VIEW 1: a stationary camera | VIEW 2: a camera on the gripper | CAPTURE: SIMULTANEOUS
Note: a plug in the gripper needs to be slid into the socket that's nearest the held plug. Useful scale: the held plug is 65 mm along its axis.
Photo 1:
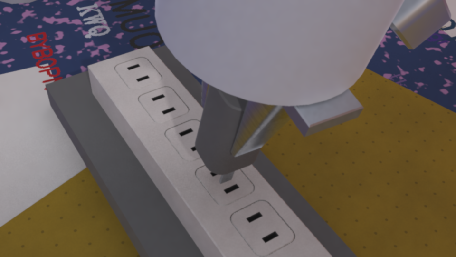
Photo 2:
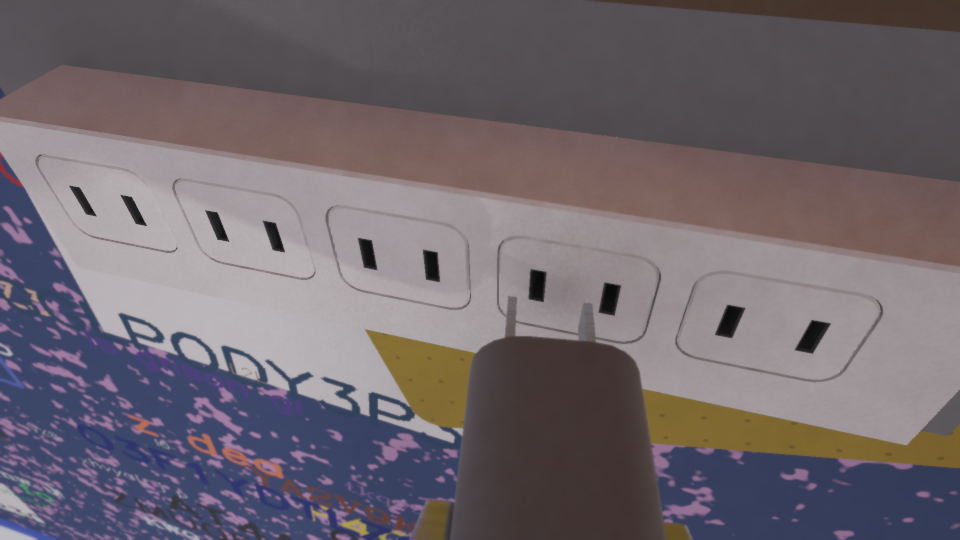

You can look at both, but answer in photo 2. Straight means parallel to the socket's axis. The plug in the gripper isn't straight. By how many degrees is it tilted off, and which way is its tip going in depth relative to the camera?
4°, tip away from the camera

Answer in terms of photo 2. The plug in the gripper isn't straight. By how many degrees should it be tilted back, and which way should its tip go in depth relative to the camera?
4°, tip toward the camera

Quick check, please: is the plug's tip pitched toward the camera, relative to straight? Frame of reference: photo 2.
No

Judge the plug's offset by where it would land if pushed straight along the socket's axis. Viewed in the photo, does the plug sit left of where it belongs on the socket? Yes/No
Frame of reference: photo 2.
Yes

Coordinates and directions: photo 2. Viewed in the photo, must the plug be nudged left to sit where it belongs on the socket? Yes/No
No

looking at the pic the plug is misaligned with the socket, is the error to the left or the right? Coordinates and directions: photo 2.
to the left

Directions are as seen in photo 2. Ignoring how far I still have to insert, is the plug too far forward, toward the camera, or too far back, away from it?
It's too far back.

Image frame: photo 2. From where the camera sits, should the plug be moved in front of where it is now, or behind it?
in front

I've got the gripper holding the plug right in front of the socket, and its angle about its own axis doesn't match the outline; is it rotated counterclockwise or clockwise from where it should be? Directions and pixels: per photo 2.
It's rotated 3° clockwise from where it should be.

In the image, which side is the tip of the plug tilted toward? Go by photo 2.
Left

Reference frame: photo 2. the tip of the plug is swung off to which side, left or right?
left

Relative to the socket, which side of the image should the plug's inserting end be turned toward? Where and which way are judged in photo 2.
Right
